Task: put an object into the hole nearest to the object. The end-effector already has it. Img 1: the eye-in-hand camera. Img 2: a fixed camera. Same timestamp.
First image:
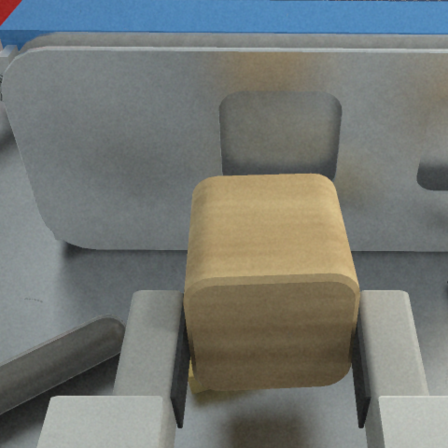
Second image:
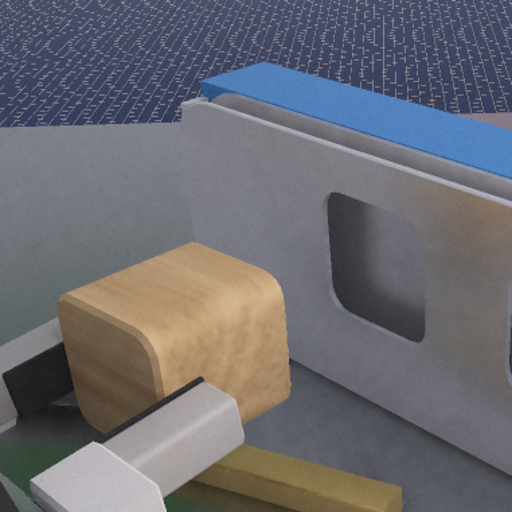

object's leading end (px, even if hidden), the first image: (264, 229)
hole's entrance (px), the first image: (279, 145)
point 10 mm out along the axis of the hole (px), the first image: (280, 162)
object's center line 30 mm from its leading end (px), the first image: (270, 309)
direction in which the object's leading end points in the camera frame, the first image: [-0.05, -0.64, 0.77]
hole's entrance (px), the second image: (373, 269)
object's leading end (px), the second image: (239, 320)
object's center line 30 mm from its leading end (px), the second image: (145, 367)
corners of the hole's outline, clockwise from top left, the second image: (320, 185), (424, 224), (425, 352), (329, 307)
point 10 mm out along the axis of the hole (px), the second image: (348, 282)
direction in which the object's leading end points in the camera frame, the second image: [0.64, -0.43, 0.64]
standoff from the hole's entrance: 44.7 mm
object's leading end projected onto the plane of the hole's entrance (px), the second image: (361, 259)
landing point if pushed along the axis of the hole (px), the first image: (265, 141)
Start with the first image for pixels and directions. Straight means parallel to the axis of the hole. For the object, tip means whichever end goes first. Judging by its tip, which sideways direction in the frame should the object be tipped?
Right
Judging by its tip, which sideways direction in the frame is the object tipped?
Left
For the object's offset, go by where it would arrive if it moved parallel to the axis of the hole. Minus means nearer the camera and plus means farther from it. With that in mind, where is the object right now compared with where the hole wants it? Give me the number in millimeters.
-1.6 mm
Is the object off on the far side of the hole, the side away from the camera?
No
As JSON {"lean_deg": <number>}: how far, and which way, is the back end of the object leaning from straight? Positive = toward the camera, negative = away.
{"lean_deg": 2}
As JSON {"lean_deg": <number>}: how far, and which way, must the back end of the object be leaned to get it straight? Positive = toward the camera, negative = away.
{"lean_deg": -2}
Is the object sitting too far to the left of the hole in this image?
Yes
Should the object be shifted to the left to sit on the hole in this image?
No
